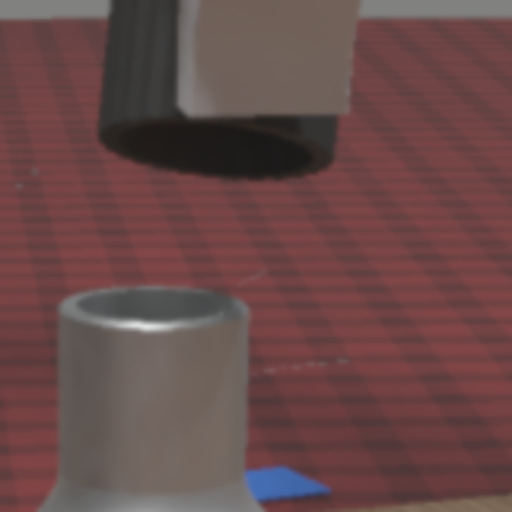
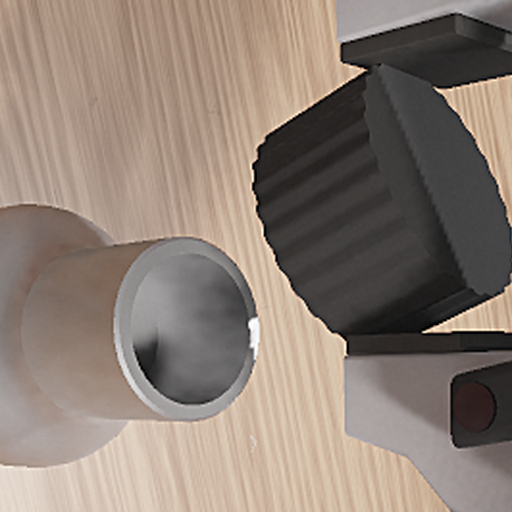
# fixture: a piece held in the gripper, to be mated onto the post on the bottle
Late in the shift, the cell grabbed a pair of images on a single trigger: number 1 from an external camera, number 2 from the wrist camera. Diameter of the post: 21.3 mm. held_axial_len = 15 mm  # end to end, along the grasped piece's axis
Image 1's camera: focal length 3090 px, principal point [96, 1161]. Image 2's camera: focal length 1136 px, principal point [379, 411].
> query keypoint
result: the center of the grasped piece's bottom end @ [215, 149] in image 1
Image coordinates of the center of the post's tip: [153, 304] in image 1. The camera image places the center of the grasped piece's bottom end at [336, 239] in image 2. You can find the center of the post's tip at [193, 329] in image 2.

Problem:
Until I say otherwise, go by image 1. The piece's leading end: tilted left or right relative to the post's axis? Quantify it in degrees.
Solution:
5 degrees left
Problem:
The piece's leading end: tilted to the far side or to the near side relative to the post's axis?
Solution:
near side
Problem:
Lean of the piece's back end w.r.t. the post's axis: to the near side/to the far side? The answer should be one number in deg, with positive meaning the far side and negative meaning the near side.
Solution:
23
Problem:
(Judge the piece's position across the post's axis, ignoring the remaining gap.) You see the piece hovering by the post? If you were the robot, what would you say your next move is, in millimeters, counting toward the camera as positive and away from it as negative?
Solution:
+10.7 mm
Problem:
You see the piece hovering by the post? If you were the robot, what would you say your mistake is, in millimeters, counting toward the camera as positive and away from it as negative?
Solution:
-10.7 mm
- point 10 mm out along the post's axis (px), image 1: [154, 212]
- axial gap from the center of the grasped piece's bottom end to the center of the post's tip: 15.1 mm
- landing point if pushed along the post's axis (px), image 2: [244, 249]
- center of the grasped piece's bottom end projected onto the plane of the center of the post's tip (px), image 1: [212, 286]
